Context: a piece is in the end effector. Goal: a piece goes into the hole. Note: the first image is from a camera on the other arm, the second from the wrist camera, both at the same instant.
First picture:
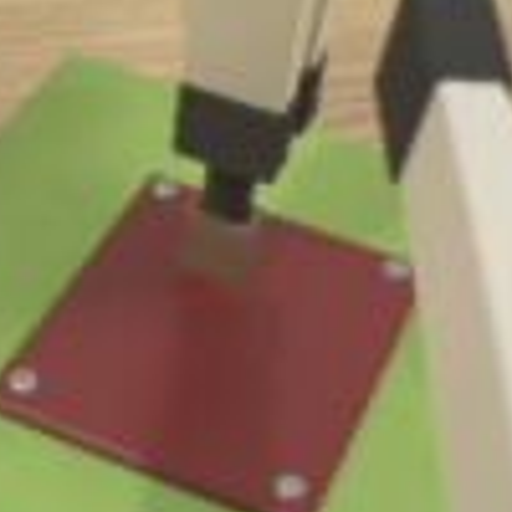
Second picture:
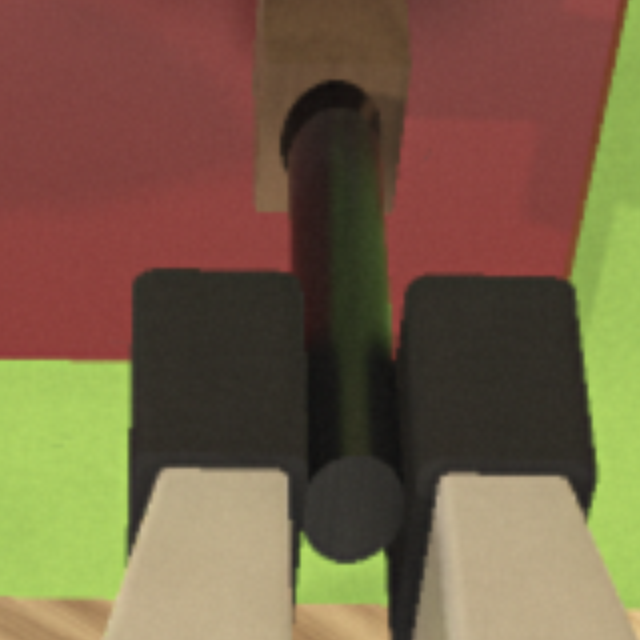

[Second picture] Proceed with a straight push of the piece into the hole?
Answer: Yes. It's lined up and straight, so slide it straight in.
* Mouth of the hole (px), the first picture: [225, 211]
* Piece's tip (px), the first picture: [226, 201]
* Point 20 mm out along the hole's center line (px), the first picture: [238, 124]
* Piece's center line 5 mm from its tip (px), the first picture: [230, 180]
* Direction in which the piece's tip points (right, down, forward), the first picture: [-0.02, 0.83, 0.56]
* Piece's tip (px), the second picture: [333, 165]
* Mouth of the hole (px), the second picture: [330, 141]
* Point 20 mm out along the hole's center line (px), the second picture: [341, 379]
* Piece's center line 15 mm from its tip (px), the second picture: [343, 342]
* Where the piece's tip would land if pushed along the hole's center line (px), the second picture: [332, 141]
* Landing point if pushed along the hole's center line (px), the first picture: [225, 210]
